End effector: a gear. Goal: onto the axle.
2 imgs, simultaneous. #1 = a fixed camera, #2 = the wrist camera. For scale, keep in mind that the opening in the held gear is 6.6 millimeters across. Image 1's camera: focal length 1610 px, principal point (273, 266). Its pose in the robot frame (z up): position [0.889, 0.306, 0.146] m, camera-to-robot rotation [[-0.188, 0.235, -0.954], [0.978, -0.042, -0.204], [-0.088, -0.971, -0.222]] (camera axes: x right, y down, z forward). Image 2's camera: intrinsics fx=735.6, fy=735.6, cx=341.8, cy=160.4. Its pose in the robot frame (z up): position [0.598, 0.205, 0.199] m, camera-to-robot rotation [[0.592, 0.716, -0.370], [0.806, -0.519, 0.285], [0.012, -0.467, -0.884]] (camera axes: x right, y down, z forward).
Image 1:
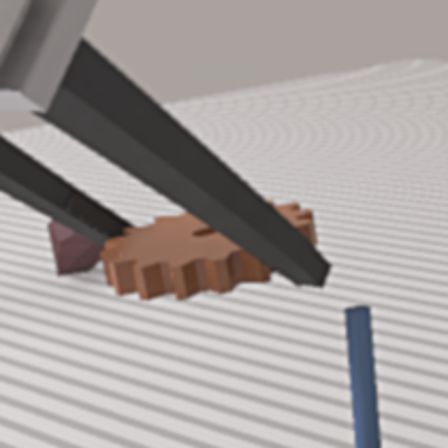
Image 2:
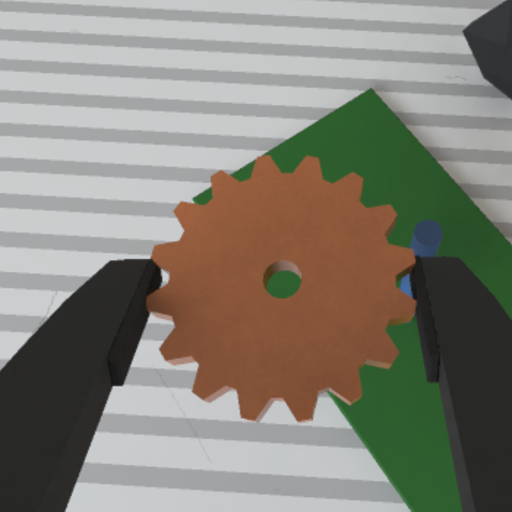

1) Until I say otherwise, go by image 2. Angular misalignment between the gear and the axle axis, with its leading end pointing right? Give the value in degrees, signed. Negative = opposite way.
-0.4
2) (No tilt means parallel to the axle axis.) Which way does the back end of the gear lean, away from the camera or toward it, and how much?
Toward the camera, 6.1 degrees.
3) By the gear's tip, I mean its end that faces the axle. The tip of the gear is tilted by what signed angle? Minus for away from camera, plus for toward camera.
-6.1°
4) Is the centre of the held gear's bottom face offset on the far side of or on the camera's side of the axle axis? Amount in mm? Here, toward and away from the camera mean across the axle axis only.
17.8 mm to the camera's side
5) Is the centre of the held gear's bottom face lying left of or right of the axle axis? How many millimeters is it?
26.3 mm left
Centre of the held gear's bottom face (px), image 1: (212, 263)
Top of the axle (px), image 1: (357, 308)
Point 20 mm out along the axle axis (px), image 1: (350, 216)
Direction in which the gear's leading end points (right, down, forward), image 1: [0.17, 0.94, 0.29]
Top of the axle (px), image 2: (428, 232)
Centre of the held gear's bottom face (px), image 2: (285, 288)
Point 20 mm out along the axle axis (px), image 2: (441, 190)
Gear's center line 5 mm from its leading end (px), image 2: (283, 282)
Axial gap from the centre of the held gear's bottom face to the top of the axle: 10.0 mm
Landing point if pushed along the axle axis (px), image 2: (288, 304)
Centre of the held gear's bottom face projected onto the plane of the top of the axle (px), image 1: (217, 308)
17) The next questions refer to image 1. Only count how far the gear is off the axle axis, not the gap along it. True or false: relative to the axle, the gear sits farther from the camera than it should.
True
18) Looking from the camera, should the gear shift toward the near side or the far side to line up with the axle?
Near side
